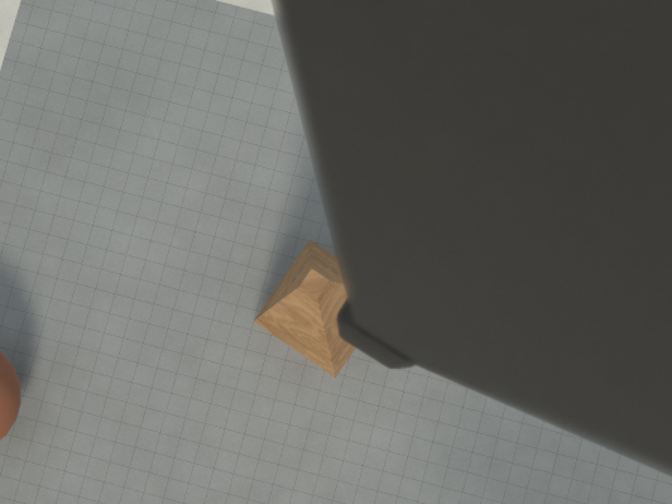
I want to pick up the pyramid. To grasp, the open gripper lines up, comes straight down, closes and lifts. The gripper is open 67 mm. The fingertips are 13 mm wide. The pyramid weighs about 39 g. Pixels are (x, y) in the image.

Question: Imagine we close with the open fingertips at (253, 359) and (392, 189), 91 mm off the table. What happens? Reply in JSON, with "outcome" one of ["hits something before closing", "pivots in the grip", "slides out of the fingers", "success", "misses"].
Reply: {"outcome": "success"}
